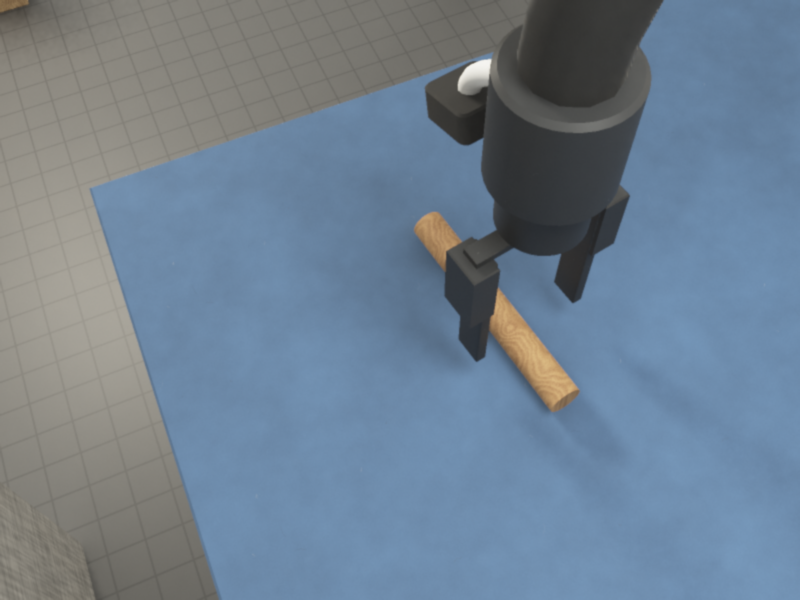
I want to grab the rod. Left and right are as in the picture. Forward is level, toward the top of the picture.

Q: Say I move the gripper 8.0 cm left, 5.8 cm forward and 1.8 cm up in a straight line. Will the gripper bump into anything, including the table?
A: No
